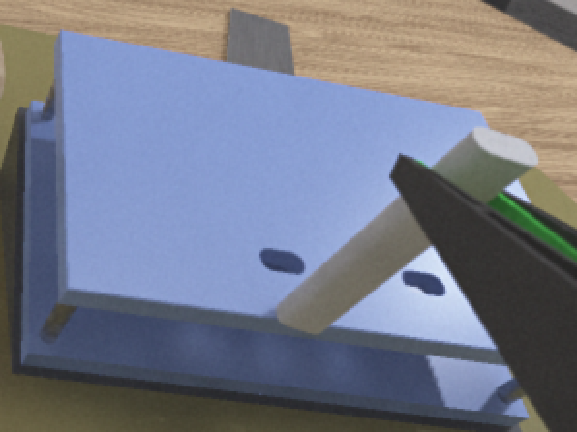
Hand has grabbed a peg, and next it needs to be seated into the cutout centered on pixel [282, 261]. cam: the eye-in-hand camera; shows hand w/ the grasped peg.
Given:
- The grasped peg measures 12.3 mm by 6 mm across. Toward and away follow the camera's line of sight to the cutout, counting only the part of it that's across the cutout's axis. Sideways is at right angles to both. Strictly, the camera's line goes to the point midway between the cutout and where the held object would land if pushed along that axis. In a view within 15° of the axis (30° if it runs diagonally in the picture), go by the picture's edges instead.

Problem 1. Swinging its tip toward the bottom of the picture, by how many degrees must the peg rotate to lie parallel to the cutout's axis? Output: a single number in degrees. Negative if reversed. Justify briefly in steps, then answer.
Tip at (299, 318)
50 mm back along its center line: (421, 216)
If it were straight, that would be at (417, 208)
The difference has a component of 8.0 px toward the bottom of the picture
At about 5.76 px/mm, that's 8.0 / 5.76 = 1.4 mm
Its back end leans asin(1.4 / 50) = 2° that way, so its tip points toward the top of the picture
So: 2

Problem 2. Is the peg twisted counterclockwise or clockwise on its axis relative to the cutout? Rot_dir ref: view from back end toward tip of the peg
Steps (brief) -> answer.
Across its tip, its midline runs from (275, 311) to (322, 325)
Matched to the cutout, that would run from (276, 314) to (321, 321)
So it's rolled about 9° clockwise
So: clockwise

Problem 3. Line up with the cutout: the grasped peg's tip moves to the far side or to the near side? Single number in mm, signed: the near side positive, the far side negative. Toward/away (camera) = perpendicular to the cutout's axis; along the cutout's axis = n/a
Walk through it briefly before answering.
Tip at (299, 318), cutout at (282, 261)
Gap along the axis ≈ 1.5 mm
Pushed straight in, it lands at (296, 320)
Its miss has a component of 31.4 px to the near side
Scale that way ≈ 2.97 px/mm
Offset = 31.4 / 2.97 = 10.6 mm
So: -10.6

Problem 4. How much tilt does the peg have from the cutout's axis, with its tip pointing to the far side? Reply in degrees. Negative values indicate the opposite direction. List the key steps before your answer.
Tip at (299, 318)
50 mm back along its center line: (421, 216)
If it were straight, that would be at (417, 208)
The difference has a component of 3.0 px to the near side
At about 3.16 px/mm, that's 3.0 / 3.16 = 0.9 mm
Its back end leans asin(0.9 / 50) = 1° that way, so its tip points to the far side
So: 1

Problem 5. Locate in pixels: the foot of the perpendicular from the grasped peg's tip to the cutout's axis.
(285, 258)
